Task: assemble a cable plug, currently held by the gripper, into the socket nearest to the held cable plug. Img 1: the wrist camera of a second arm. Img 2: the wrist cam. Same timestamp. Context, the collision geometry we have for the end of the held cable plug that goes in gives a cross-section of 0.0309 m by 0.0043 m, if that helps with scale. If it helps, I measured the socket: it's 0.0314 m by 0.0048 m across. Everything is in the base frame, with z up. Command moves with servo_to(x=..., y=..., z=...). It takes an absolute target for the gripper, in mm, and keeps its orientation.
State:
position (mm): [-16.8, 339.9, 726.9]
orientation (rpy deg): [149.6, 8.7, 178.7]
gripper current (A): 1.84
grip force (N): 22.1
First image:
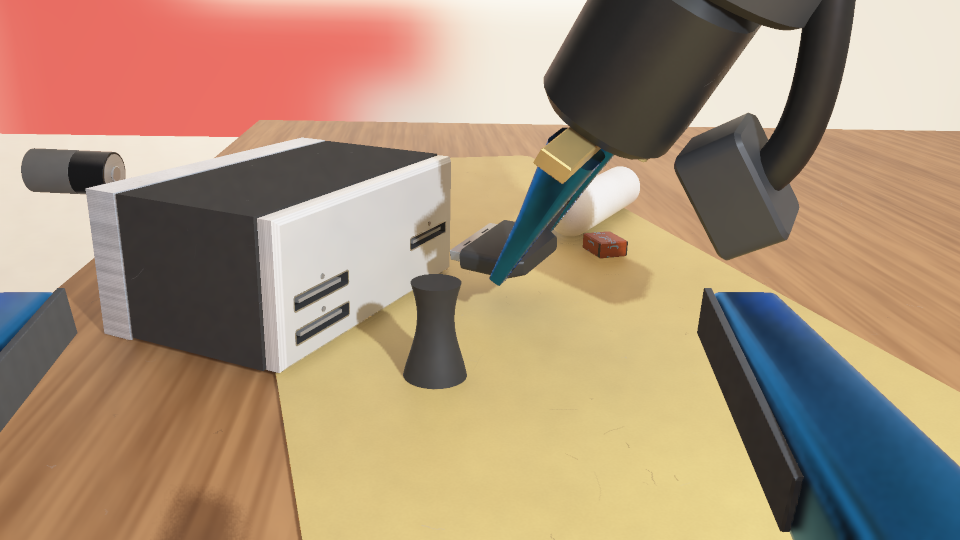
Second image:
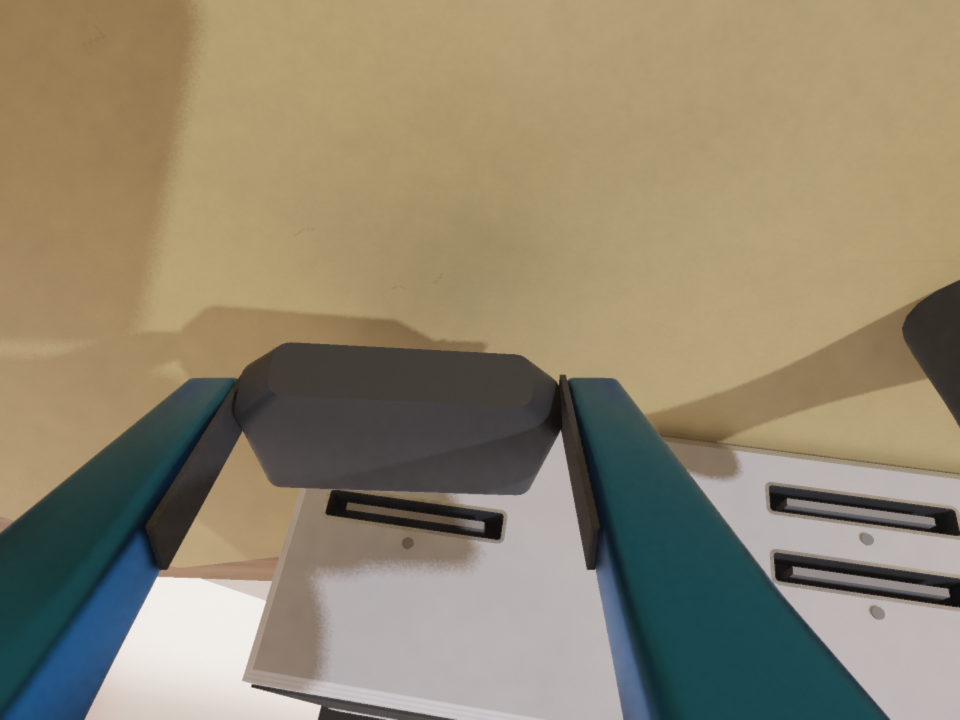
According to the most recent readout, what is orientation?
[149.6, 8.7, 178.7]
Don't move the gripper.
servo_to(x=-16.8, y=339.9, z=726.9)
